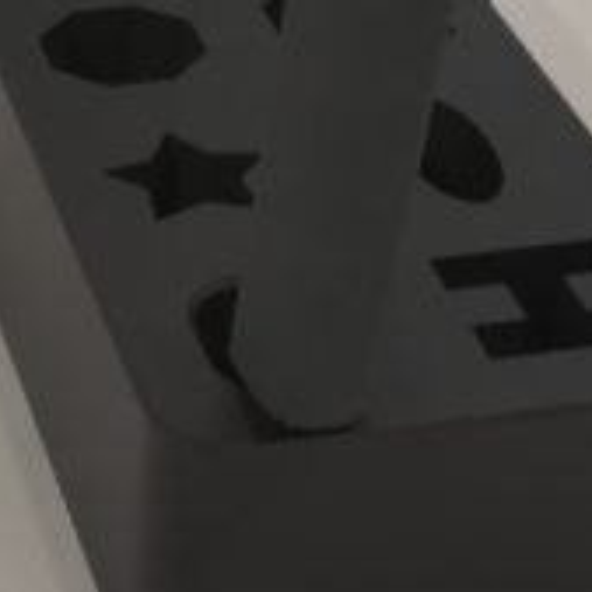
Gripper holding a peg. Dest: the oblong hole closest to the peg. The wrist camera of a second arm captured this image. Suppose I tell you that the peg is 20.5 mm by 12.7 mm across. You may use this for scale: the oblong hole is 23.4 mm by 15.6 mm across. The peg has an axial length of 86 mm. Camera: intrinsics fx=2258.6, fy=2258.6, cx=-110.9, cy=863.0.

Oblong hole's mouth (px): (270, 331)
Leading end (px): (296, 382)
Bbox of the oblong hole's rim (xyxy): [194, 277, 348, 389]
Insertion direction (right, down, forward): [0.03, 0.68, 0.73]
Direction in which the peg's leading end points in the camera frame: [-0.03, 0.69, 0.72]
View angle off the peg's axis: 57 degrees
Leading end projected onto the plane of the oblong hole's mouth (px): (295, 385)
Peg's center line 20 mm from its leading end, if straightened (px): (315, 227)
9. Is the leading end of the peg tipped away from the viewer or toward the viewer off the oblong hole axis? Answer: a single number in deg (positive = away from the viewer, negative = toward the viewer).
-1
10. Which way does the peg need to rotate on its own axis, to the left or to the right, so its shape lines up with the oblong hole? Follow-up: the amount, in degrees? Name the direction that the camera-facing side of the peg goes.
6 degrees left
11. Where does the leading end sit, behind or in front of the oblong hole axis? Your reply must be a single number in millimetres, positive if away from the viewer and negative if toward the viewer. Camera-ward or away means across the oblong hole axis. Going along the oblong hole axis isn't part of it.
-10.4
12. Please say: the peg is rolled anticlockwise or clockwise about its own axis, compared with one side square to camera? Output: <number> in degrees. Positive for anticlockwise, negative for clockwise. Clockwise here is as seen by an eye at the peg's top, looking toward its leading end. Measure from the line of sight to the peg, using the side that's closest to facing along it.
29
